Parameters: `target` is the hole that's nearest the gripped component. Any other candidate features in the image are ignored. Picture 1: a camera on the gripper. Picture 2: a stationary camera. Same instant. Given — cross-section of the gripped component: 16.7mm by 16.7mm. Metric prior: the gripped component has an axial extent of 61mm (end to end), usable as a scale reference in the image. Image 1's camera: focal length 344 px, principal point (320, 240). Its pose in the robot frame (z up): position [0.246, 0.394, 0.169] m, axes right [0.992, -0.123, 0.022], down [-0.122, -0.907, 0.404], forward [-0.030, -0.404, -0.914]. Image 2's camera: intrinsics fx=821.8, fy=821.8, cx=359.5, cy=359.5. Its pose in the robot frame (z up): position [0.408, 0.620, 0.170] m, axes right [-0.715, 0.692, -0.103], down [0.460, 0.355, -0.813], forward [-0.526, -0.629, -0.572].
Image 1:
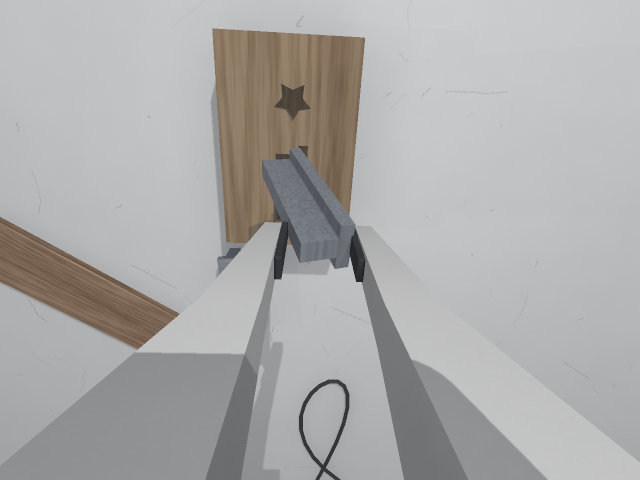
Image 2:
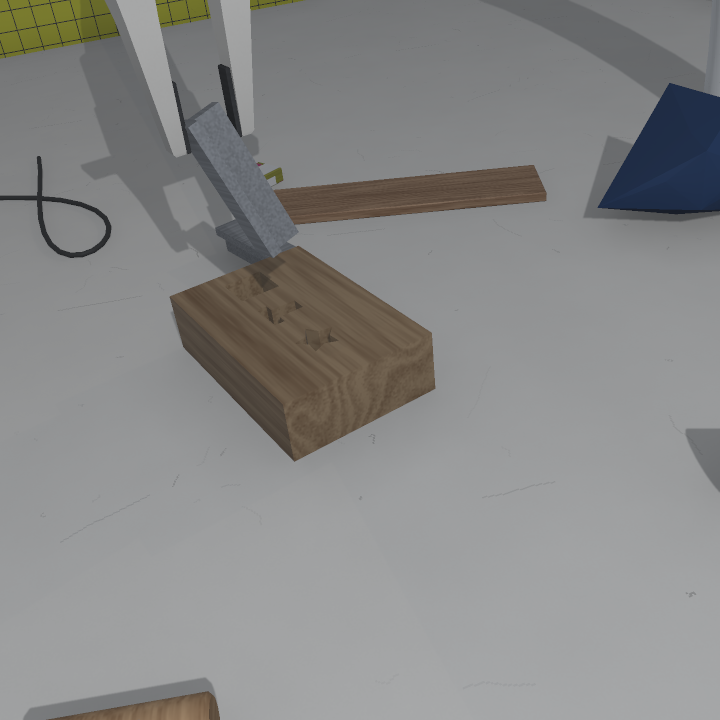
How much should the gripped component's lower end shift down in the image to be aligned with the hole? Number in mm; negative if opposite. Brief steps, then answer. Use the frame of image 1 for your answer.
Leading end at (281, 167), hole at (291, 161)
Gap along the axis ≈ 33.9 mm
Pushed straight in, it lands at (286, 153)
Its miss has a component of 7.9 px up in the image
Scale that way ≈ 1.9 px/mm
Offset = 7.9 / 1.9 = 4.2 mm
So: 4.2
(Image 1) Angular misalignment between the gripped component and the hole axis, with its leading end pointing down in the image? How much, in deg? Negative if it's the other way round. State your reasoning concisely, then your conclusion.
Leading end at (281, 167)
50 mm back along its center line: (315, 229)
If it were straight, that would be at (267, 201)
The difference has a component of 32.5 px down in the image
At about 2.96 px/mm, that's 32.5 / 2.96 = 11.0 mm
Its back end leans asin(11.0 / 50) = 13° that way, so its leading end points up in the image
So: -13
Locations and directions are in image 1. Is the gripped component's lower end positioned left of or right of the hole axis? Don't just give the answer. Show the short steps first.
Leading end at (281, 167), hole at (291, 161)
Gap along the axis ≈ 33.9 mm
Pushed straight in, it lands at (286, 153)
Its miss has a component of 4.9 px left
Scale that way ≈ 1.88 px/mm
Offset = 4.9 / 1.88 = 2.6 mm
So: left
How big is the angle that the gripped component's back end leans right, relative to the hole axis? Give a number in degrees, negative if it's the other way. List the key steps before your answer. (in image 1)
Leading end at (281, 167)
50 mm back along its center line: (315, 229)
If it were straight, that would be at (267, 201)
The difference has a component of 46.1 px right
At about 3.15 px/mm, that's 46.1 / 3.15 = 14.6 mm
Its back end leans asin(14.6 / 50) = 17° that way, so its leading end points left
So: 17
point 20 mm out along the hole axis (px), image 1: (289, 169)
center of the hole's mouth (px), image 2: (282, 310)
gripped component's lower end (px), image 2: (280, 242)
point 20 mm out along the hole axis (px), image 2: (275, 271)
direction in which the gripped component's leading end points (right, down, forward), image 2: [0.46, 0.73, 0.51]
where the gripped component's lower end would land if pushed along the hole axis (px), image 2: (292, 311)
